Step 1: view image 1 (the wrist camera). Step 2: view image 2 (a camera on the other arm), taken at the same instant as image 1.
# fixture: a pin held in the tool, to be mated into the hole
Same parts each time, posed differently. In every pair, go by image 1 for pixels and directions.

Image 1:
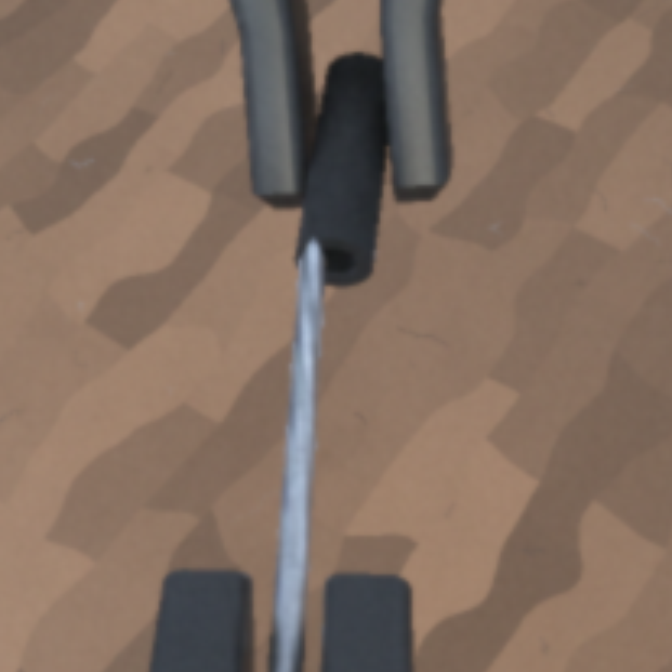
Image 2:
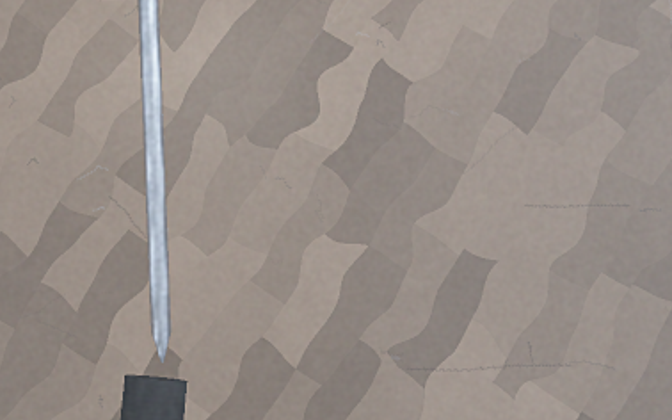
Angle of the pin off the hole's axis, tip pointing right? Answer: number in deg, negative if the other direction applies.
-3
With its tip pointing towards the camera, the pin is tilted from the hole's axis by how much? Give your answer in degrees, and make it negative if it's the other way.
-18
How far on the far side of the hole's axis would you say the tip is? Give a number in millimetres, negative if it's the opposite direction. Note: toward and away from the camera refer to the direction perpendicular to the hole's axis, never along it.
-6.3
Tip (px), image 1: (314, 238)
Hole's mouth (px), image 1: (333, 263)
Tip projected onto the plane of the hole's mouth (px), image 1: (317, 219)
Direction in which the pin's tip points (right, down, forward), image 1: [0.03, -0.42, 0.91]

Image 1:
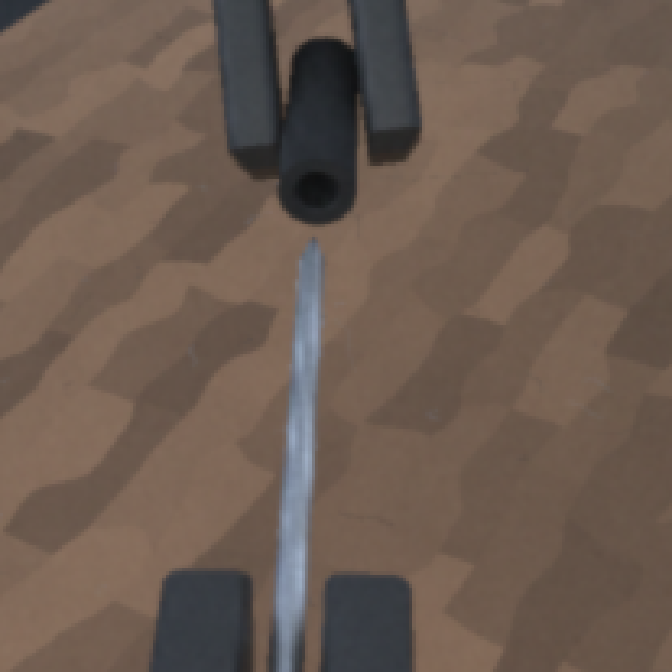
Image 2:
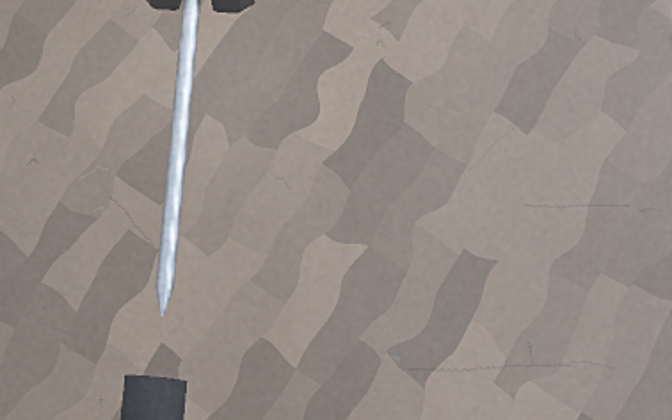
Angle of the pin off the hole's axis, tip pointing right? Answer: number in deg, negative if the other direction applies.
0
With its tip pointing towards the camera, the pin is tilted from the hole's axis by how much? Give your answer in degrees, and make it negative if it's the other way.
0
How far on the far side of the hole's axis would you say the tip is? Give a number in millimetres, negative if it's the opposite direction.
0.0
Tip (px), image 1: (314, 238)
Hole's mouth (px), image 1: (317, 192)
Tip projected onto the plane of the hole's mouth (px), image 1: (317, 192)
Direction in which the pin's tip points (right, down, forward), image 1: [0.03, -0.42, 0.91]

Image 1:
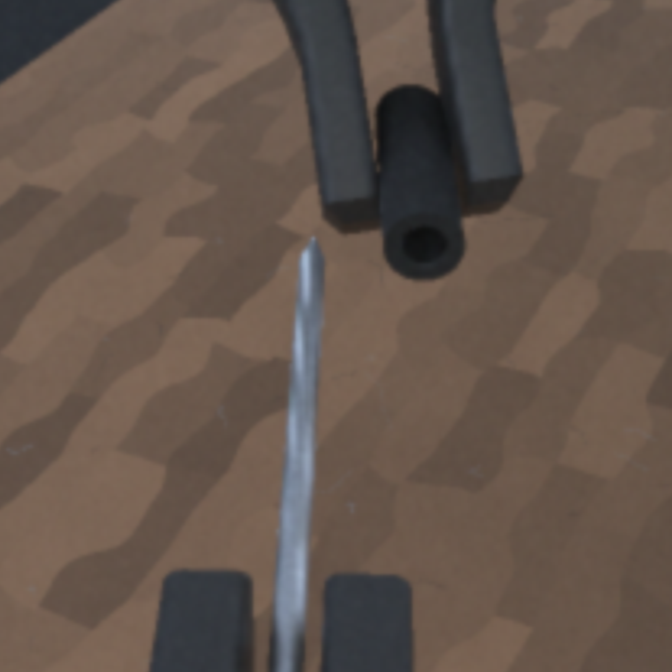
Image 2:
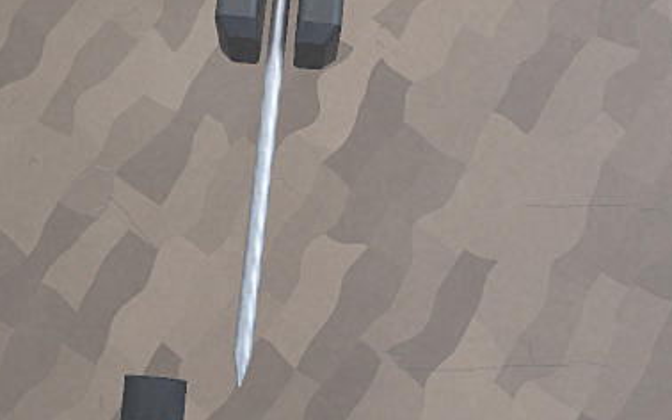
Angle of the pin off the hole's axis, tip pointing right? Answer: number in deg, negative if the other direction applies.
2
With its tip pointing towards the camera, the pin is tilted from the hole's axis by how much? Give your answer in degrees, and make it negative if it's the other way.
2
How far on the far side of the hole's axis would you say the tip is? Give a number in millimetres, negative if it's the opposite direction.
-1.6
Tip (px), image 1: (314, 238)
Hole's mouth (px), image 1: (424, 247)
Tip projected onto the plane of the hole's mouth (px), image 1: (314, 237)
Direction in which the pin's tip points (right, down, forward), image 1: [0.03, -0.42, 0.91]

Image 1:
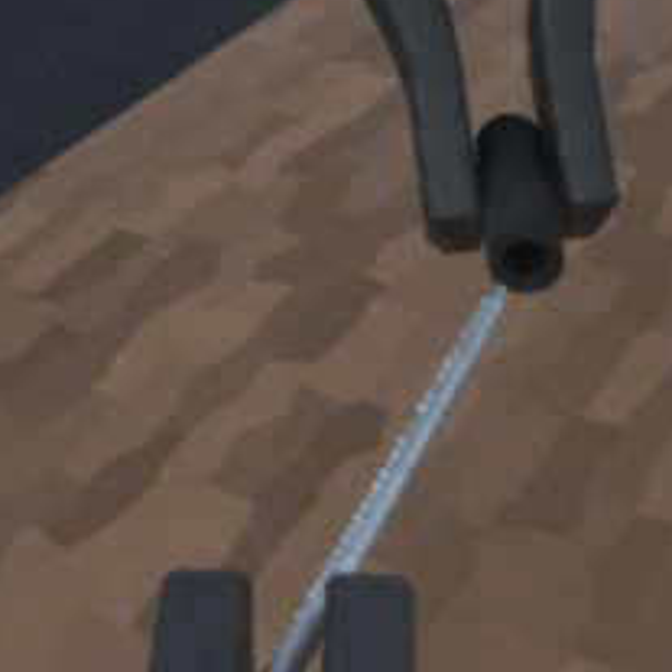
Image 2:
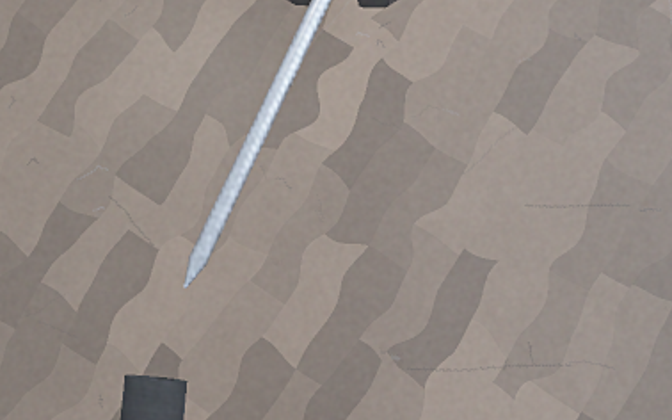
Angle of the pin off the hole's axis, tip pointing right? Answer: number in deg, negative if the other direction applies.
21
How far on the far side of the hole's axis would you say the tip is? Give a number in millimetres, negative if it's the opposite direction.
-4.3
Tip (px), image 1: (504, 287)
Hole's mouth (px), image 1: (525, 260)
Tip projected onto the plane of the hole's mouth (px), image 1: (497, 225)
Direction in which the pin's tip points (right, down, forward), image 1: [0.40, -0.33, 0.86]

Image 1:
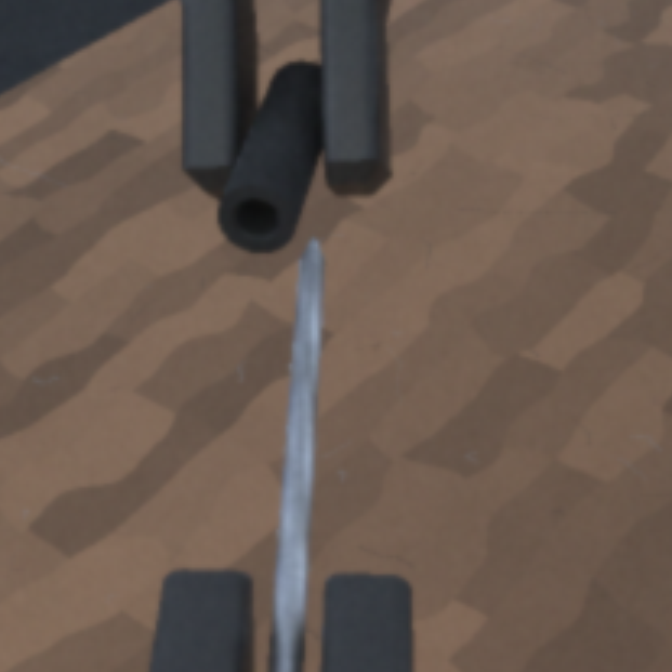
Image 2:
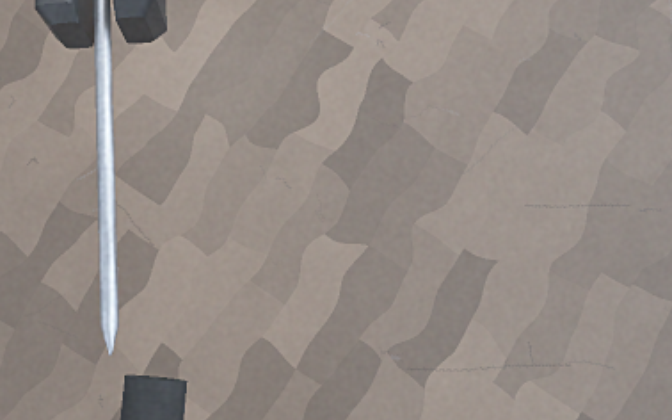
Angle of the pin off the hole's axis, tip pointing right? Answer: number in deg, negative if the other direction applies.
-8
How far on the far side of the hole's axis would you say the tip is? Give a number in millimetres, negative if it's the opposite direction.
-1.8
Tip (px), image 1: (314, 238)
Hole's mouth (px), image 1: (256, 220)
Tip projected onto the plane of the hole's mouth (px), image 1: (318, 225)
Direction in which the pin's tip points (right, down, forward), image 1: [0.03, -0.42, 0.91]
